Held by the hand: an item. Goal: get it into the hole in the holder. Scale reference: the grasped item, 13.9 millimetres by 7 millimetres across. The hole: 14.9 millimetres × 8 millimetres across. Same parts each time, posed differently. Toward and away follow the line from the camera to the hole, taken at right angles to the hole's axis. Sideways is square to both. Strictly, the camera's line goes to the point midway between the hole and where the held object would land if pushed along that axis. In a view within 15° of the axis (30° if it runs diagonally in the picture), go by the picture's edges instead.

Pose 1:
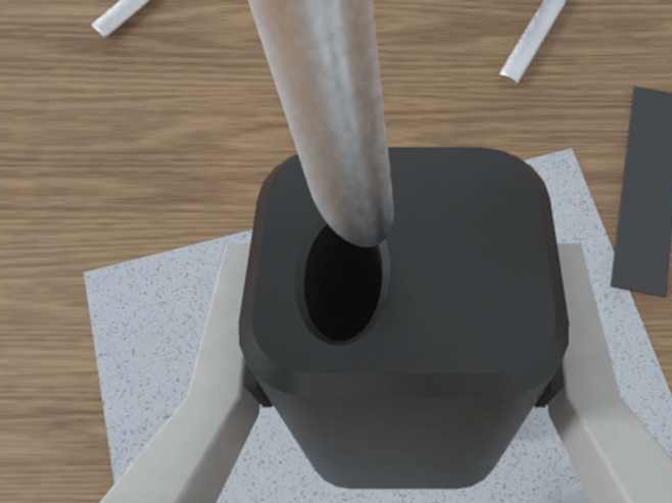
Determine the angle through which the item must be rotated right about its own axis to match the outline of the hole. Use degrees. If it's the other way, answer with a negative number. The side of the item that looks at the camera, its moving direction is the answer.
-22.1

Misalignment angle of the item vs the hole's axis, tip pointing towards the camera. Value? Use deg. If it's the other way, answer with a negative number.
-3.4

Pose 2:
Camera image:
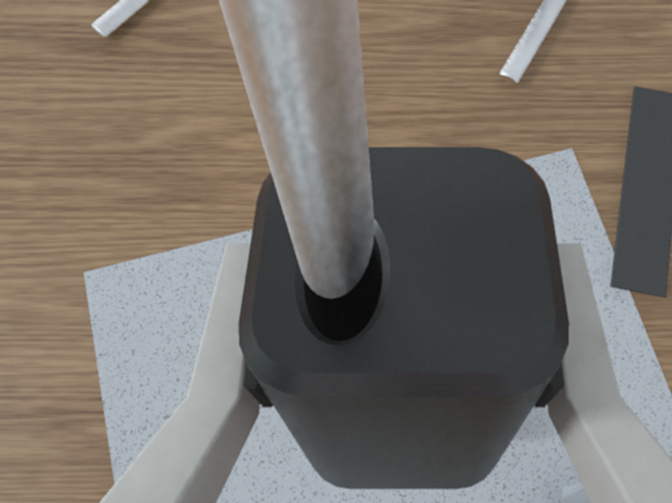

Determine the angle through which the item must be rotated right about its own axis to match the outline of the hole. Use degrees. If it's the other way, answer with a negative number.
0.0

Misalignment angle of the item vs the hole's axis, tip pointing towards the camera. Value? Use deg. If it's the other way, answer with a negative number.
0.0

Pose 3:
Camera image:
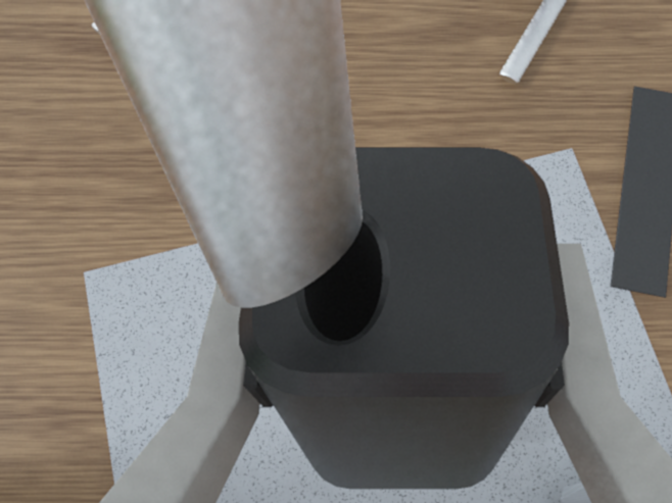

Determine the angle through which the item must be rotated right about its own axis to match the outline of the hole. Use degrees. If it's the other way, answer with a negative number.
+41.6

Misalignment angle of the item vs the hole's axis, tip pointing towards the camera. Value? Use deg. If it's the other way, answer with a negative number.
+6.4

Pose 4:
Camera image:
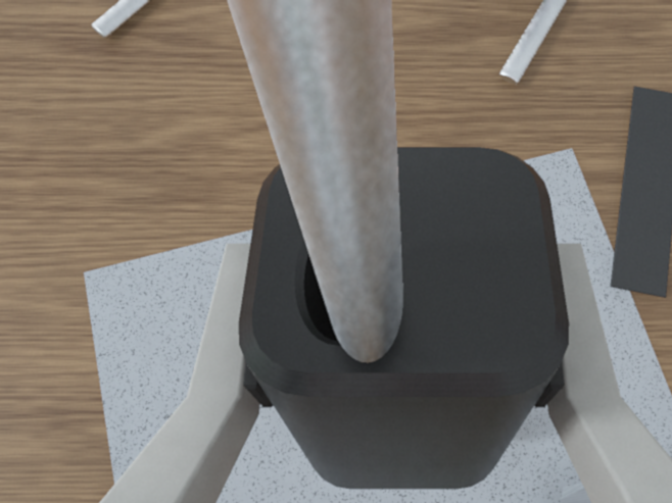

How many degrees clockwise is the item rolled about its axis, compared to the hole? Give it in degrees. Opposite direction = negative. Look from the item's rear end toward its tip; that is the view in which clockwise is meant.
-3.6

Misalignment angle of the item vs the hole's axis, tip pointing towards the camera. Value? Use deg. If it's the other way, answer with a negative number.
-2.3

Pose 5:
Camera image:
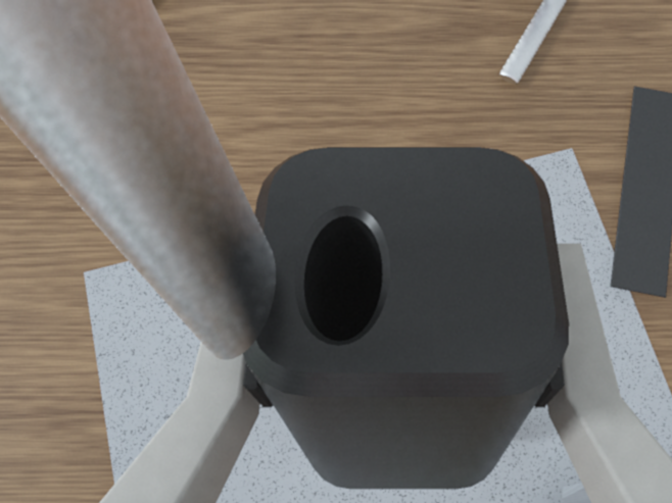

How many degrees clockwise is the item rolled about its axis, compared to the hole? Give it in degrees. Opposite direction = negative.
+0.6

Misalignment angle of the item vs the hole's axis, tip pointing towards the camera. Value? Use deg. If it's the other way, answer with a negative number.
+2.3

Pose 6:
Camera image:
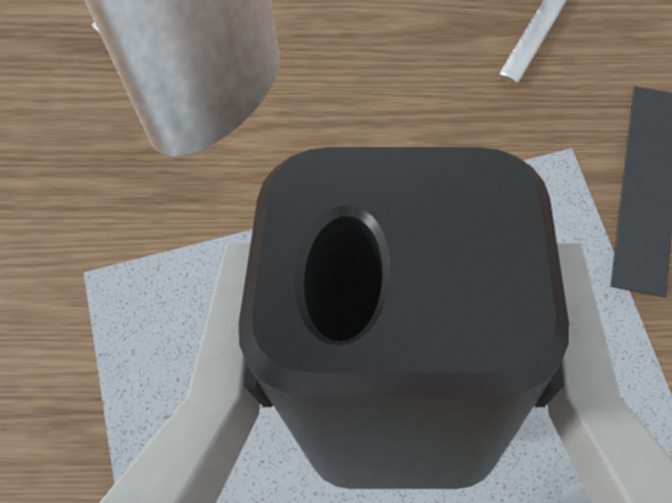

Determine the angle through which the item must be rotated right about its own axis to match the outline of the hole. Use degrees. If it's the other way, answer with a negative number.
+23.5
